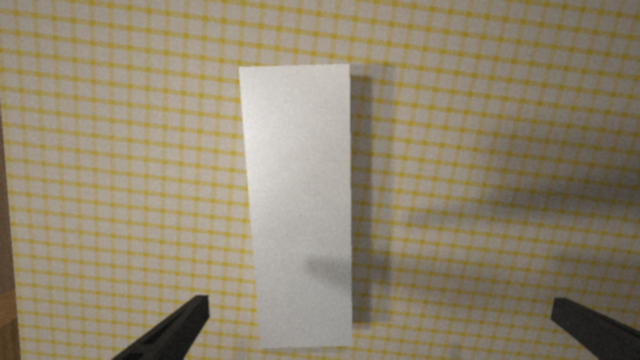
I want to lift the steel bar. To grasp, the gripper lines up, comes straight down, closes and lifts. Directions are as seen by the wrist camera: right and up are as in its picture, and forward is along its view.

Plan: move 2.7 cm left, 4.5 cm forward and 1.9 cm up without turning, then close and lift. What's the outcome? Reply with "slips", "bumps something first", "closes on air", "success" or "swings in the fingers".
success

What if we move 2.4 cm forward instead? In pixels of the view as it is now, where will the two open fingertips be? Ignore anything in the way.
(237, 274) and (493, 276)

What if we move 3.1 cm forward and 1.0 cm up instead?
(243, 245) and (482, 247)

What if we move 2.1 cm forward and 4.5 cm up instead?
(234, 161) and (499, 163)

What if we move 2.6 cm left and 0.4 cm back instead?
(111, 312) and (472, 315)

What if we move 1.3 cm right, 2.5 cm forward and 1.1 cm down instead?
(270, 300) and (523, 302)

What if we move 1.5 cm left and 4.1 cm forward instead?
(218, 260) and (436, 261)
